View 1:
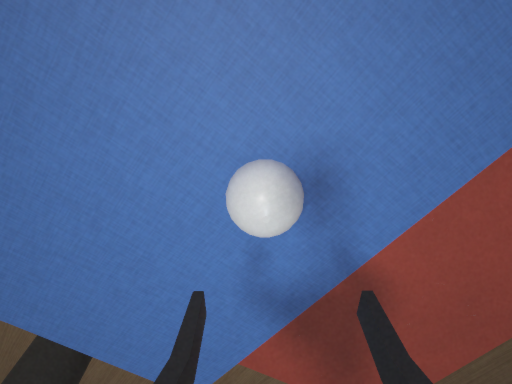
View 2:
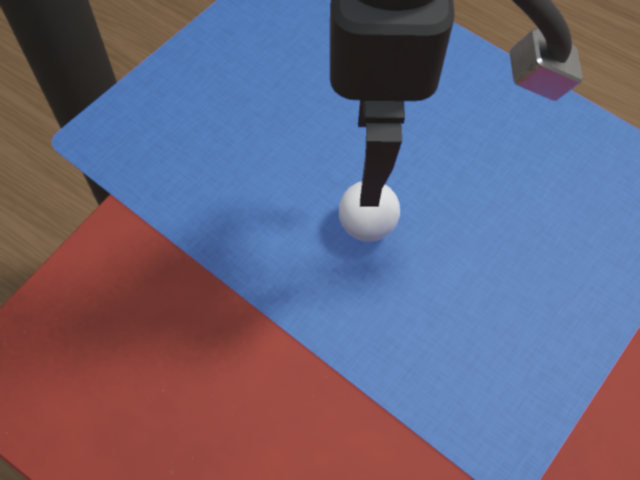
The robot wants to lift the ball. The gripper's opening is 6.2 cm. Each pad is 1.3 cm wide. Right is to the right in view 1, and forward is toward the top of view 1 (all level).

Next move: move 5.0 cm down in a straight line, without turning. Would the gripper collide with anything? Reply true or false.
false
